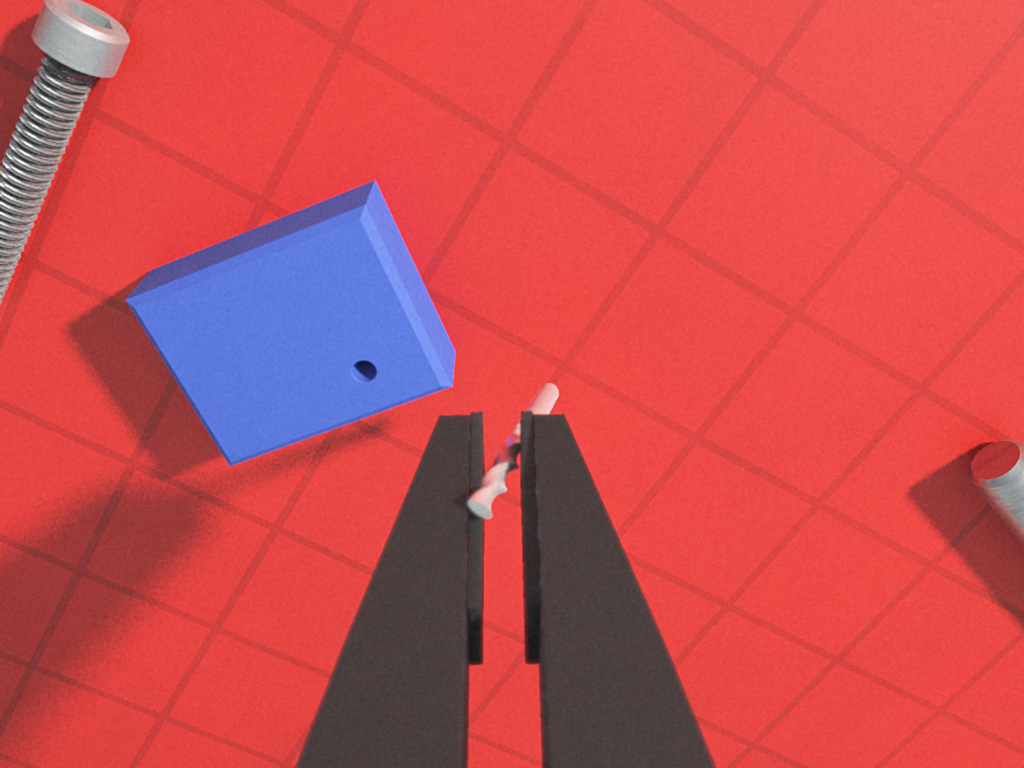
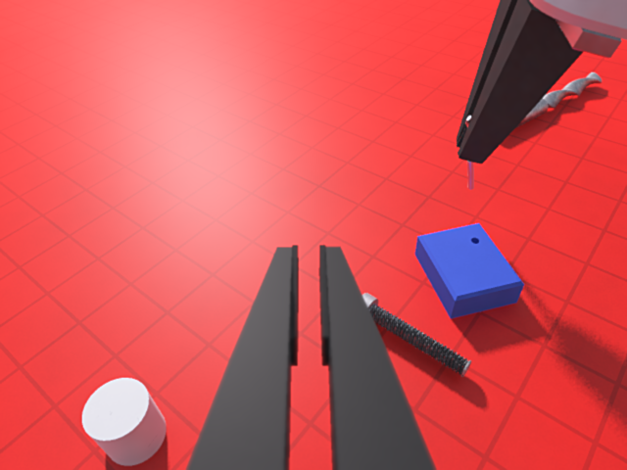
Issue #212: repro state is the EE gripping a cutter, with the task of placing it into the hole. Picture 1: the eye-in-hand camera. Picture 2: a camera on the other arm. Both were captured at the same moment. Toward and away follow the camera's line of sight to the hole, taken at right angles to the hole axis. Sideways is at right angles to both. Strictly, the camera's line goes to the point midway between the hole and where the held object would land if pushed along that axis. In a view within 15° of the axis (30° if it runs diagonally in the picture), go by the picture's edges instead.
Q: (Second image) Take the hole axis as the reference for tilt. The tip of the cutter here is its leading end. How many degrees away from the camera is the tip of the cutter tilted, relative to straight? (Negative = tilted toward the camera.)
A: 14.7°
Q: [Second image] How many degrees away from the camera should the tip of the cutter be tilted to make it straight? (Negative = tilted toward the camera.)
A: -14.7°
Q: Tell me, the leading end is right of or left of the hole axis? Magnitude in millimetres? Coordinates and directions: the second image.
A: left, 8.6 mm
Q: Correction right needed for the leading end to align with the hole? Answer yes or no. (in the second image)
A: yes
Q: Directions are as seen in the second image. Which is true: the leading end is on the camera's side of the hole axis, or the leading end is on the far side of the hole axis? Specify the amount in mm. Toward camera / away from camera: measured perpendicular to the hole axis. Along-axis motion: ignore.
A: far side, 29.4 mm
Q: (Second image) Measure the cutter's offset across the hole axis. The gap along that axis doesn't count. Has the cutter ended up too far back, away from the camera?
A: Yes
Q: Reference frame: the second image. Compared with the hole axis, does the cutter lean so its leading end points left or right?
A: right
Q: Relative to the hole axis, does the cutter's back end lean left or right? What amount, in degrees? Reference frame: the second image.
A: left, 9.0°
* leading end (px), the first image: (549, 392)
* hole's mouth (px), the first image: (364, 371)
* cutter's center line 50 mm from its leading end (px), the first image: (480, 509)
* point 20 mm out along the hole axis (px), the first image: (348, 431)
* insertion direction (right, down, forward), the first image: [-0.01, -0.47, 0.88]
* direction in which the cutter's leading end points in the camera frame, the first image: [0.19, -0.26, 0.95]
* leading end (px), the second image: (471, 187)
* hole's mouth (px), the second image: (475, 240)
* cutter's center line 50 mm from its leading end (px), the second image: (468, 118)
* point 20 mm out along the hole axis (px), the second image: (483, 210)
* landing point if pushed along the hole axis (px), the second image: (468, 200)
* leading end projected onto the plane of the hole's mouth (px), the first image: (546, 366)
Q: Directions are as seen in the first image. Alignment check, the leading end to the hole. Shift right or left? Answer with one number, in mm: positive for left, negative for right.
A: 30.4
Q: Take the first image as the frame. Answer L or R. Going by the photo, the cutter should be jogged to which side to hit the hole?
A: L
